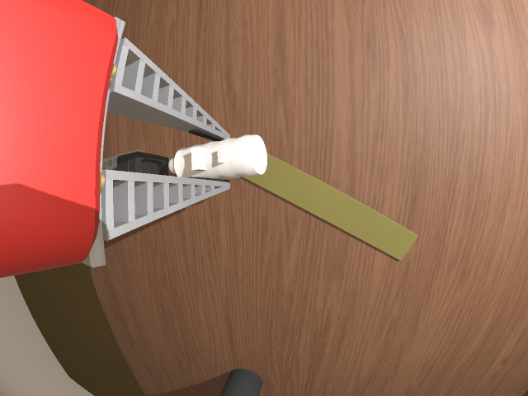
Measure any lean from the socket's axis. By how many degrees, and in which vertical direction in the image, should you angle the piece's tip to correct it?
2° up
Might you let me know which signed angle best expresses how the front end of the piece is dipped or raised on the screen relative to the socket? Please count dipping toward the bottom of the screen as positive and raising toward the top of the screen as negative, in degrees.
+2°
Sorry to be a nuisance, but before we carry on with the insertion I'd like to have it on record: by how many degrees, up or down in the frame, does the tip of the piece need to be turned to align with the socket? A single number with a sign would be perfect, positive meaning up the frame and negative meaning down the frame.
+2°
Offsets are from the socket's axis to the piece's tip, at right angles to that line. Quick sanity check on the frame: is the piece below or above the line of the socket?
Below
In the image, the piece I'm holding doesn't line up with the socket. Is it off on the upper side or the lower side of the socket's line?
lower
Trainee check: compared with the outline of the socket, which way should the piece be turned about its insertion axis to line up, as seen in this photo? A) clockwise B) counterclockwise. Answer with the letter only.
A
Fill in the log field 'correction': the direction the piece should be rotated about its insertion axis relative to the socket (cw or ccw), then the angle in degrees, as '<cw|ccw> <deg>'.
cw 4
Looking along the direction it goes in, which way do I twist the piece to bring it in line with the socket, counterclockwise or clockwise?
Twist it 4° clockwise.
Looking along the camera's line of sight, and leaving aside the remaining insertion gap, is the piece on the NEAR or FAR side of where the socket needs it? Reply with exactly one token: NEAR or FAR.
FAR
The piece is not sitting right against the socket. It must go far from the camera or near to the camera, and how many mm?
Near to the camera, by 9.3 mm.
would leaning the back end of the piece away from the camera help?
no
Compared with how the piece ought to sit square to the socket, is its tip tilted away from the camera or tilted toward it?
Toward it
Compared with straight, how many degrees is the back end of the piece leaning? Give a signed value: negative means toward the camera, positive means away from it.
+2°
